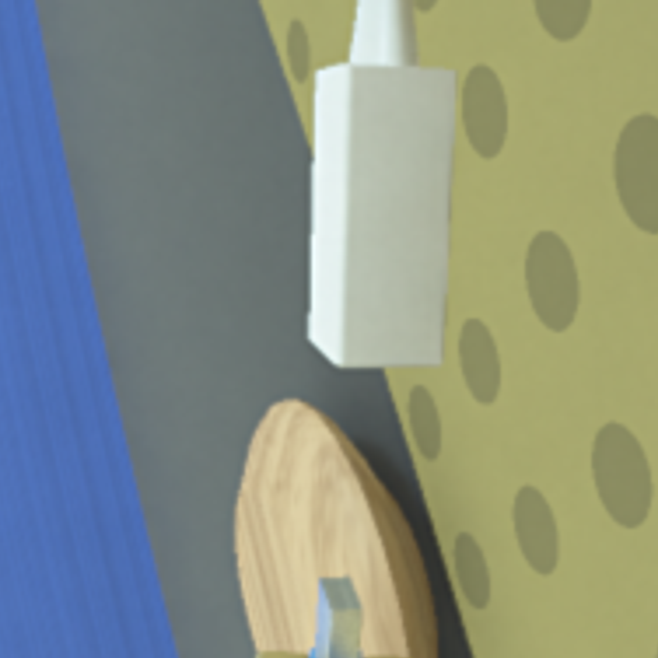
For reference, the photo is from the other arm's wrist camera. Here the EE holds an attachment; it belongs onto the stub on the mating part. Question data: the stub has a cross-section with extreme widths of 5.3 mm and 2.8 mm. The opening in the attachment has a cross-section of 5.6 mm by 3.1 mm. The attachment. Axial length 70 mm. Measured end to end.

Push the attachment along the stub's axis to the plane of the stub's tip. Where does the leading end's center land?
(355, 592)

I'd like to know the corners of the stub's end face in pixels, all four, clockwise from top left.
(318, 577), (350, 576), (363, 608), (330, 610)

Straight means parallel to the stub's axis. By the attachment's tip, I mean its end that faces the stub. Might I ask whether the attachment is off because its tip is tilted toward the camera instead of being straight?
Yes

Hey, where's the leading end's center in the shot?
(373, 353)

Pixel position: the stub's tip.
(340, 593)

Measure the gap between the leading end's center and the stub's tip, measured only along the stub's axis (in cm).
2.14

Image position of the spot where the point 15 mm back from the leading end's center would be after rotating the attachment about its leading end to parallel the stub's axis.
(388, 160)

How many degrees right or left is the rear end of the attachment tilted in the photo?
2° left.

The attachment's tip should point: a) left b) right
a
